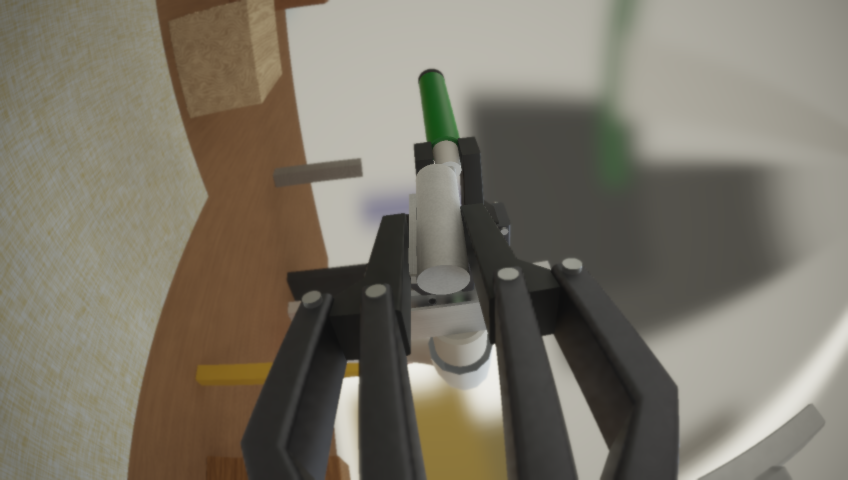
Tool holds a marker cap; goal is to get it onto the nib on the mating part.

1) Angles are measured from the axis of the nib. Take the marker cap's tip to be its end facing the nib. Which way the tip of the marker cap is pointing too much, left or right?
It points too much to the right.

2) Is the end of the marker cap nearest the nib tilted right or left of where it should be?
right

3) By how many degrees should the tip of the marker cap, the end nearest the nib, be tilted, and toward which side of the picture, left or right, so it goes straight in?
2° to the left

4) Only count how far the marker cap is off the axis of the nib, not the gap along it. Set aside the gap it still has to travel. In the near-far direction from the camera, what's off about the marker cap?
It's too near the camera.

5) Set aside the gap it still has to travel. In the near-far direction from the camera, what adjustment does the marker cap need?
Move it farther from the camera.

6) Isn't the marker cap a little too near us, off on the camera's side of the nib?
Yes

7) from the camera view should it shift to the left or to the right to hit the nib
to the right

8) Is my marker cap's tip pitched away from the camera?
Yes.

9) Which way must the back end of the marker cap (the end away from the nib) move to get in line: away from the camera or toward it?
Away from the camera
